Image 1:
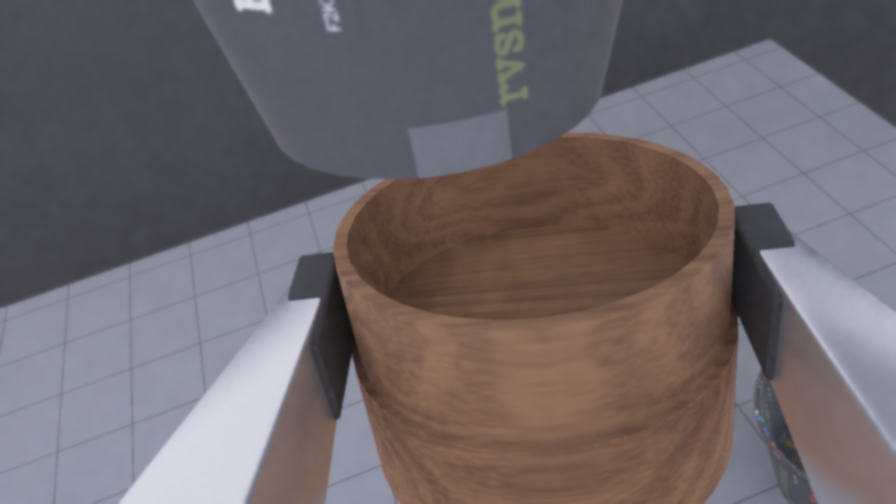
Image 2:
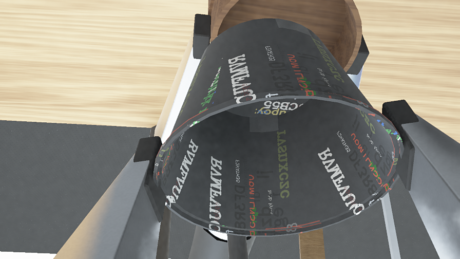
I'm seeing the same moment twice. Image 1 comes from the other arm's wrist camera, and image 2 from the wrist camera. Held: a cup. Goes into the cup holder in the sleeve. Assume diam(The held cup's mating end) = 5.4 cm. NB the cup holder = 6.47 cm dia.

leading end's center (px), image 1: (435, 96)
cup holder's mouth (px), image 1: (526, 210)
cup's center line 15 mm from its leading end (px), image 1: (421, 5)
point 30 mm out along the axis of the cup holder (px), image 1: (507, 43)
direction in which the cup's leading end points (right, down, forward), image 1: [0.13, 0.81, 0.57]
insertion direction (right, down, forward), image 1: [0.15, 0.85, 0.51]
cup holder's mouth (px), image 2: (285, 47)
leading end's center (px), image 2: (263, 74)
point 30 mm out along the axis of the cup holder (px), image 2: (294, 89)
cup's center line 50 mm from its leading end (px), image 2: (276, 174)
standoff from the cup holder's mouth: 23 mm
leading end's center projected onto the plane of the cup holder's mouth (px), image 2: (259, 43)
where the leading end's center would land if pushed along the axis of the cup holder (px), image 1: (455, 217)

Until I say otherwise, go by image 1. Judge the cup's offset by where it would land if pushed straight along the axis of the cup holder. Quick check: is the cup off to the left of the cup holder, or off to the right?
It's off to the left.

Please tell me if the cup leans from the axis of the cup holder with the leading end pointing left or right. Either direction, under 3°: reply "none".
none

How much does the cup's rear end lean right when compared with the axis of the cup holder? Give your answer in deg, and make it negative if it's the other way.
1

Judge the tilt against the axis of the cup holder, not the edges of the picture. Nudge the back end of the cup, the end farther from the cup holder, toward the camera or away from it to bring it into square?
Away from it

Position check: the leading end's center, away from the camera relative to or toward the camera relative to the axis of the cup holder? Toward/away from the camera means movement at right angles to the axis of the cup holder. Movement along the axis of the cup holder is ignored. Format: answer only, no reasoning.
away

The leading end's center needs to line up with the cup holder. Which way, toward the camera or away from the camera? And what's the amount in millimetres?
toward, 1 mm
